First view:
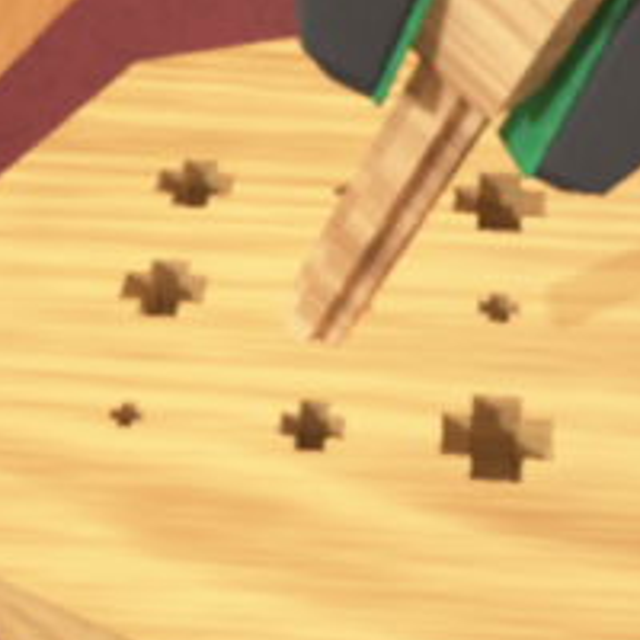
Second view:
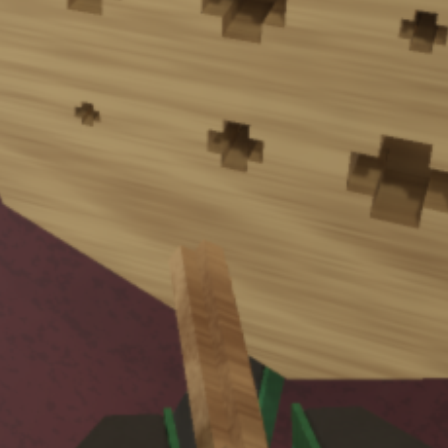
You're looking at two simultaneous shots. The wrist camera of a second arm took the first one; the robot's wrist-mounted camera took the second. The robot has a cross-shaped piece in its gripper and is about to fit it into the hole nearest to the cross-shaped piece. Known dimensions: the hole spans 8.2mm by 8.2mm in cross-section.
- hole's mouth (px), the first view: [312, 425]
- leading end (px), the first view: [313, 322]
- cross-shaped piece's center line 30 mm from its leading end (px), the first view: [450, 100]
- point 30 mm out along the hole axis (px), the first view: [296, 233]
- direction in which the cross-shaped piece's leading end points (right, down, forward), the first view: [-0.46, 0.52, 0.72]
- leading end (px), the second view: [198, 262]
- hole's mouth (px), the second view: [235, 146]
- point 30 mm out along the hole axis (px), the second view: [162, 277]
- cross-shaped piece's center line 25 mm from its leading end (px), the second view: [227, 417]
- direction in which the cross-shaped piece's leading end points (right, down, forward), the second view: [-0.02, -0.50, 0.87]
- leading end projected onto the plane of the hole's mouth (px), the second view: [245, 171]
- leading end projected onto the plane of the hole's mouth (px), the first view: [322, 450]
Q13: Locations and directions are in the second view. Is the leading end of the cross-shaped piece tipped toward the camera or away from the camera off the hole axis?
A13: away
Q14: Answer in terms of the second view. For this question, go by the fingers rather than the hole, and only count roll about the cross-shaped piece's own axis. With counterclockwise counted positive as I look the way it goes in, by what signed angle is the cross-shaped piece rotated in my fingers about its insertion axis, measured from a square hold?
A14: -30.4°
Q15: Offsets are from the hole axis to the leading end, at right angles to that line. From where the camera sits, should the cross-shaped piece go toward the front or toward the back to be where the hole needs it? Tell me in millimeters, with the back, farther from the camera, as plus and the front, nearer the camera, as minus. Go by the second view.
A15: -3.0 mm
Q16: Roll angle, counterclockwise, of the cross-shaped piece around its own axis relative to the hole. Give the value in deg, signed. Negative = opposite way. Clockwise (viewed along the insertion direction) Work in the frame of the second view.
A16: -30.4
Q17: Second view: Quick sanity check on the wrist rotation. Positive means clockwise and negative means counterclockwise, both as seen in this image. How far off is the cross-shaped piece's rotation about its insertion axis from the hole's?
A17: 30.4°
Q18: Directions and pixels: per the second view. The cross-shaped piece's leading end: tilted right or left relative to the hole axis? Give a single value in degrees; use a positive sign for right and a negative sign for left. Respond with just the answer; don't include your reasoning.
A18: -24.0
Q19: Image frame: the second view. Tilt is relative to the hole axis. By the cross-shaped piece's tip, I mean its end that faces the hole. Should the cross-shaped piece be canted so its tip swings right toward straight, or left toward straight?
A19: Right
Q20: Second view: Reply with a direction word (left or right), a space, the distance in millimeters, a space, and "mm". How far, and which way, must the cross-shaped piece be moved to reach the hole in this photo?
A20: left 2.9 mm
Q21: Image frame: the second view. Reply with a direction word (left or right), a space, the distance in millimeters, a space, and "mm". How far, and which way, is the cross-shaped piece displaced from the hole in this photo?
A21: right 2.9 mm
